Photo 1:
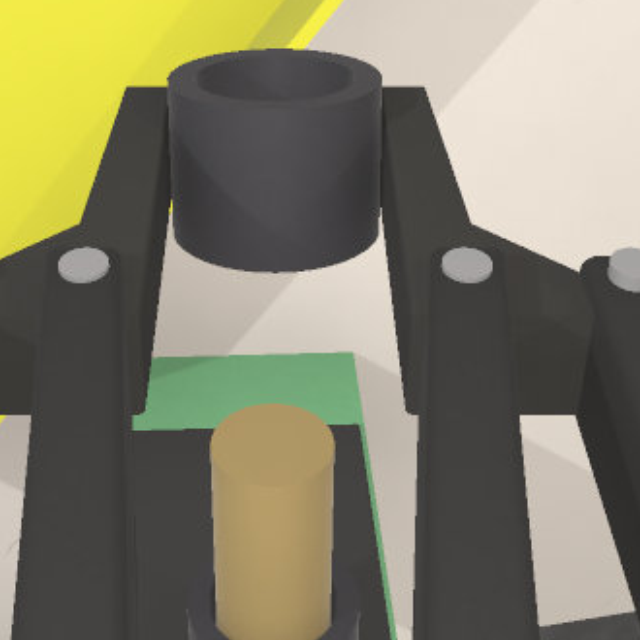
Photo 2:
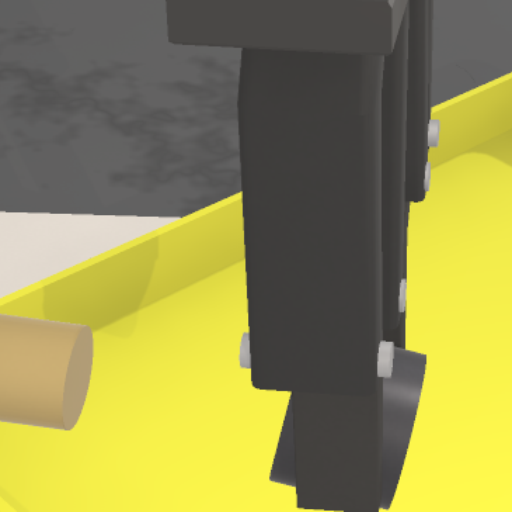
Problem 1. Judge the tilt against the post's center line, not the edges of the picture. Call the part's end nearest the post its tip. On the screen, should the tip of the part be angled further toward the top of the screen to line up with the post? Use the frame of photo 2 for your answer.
No
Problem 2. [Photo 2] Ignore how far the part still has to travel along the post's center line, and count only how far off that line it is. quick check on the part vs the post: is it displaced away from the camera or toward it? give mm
toward the camera, 1.2 mm
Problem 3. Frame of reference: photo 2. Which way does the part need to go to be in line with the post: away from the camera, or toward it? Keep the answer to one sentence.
It needs to go away from the camera.
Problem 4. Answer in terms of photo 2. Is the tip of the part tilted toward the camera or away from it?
toward
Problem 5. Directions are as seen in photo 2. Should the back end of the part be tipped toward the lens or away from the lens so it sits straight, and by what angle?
Toward the lens, 5°
